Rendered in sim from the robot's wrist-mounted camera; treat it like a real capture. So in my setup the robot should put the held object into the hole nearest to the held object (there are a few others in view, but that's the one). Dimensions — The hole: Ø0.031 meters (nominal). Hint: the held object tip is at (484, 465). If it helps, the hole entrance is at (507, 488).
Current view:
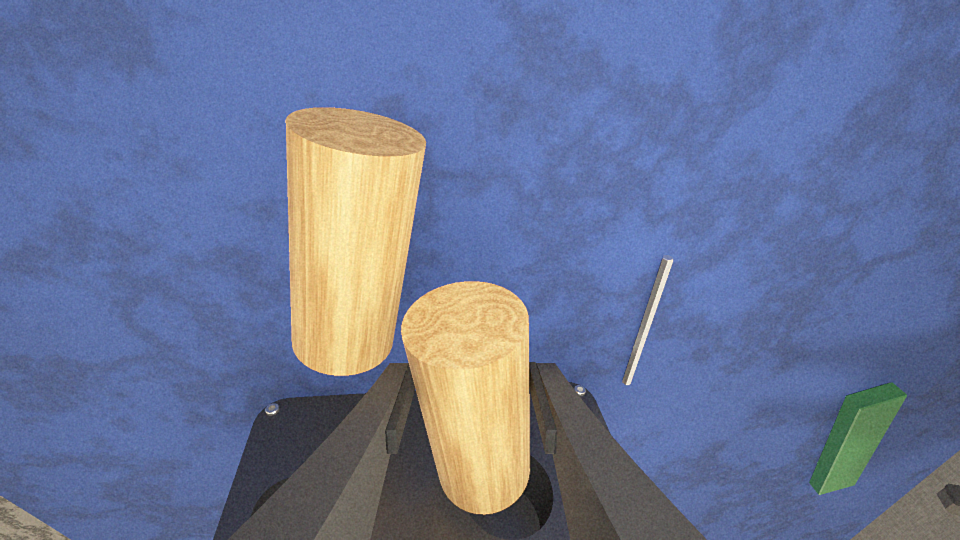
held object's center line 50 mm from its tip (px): (470, 363)
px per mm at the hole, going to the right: 3.0
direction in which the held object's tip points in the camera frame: [0.08, 0.81, 0.59]

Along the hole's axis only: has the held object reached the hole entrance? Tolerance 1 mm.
no
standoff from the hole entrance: 9 mm
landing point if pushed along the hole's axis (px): (481, 480)
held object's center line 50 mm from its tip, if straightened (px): (501, 362)

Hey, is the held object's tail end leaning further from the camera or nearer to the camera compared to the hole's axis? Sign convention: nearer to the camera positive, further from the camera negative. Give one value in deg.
3

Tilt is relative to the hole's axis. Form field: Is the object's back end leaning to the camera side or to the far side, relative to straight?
The back end leans 3° to the camera side.

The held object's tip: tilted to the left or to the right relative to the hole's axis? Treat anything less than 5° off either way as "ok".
right

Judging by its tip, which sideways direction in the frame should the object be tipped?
Left
